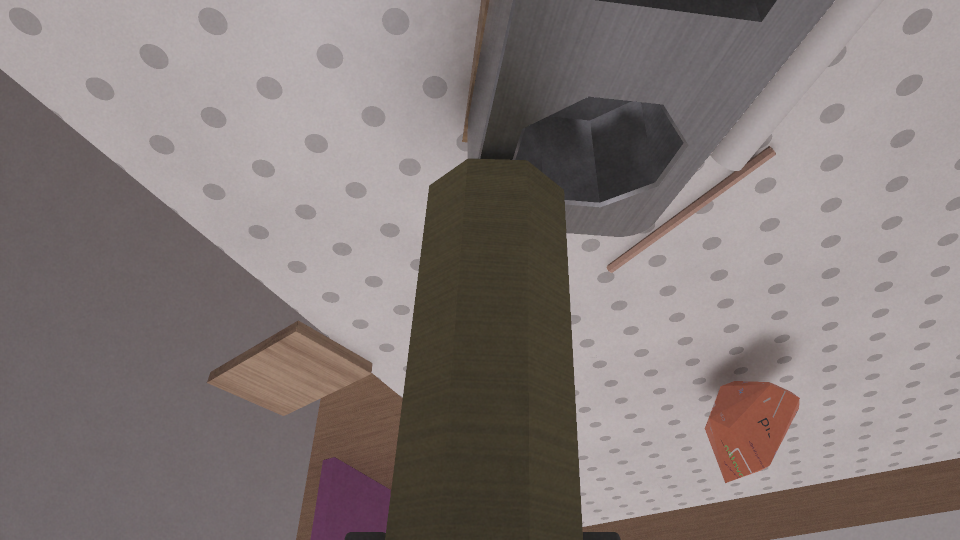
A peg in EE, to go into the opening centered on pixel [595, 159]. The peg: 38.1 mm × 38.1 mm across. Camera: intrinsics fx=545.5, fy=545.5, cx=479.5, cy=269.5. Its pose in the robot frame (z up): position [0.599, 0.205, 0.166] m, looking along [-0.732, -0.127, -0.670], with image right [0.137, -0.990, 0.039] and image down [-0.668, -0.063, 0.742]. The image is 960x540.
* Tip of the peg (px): [495, 203]
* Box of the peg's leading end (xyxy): [433, 158, 559, 240]
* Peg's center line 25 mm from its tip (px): [493, 274]
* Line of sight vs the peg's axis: 50°
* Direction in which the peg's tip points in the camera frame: [0.04, -0.84, 0.55]
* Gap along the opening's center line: 4 mm
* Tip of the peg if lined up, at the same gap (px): [596, 170]

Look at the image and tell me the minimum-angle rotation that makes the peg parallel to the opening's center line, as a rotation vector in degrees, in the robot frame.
[3, -6, 1]

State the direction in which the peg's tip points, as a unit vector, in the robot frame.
[0.16, -0.06, -0.98]

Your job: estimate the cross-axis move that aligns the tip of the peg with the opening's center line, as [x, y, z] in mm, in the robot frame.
[18.7, -24.3, 5.1]

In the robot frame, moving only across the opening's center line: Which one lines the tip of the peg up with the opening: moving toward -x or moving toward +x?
+x

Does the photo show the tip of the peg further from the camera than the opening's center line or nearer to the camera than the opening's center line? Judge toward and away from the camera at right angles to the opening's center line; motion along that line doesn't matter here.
Further

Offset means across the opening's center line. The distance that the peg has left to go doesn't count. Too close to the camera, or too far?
Too far.

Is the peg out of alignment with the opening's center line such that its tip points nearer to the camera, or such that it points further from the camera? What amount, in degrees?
7° further

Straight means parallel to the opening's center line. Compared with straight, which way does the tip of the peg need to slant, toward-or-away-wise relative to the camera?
Toward the camera
